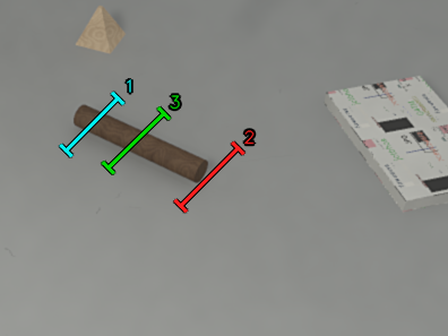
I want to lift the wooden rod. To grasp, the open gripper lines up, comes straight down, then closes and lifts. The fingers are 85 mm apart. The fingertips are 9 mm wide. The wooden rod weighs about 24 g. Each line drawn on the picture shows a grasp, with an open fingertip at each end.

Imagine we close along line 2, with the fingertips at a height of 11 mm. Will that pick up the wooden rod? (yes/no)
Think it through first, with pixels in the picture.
Open fingertips: (180, 205) and (238, 148)
Way in: clear.
Between the pads: nothing. They close 5 mm to the side of it.
Answer: no
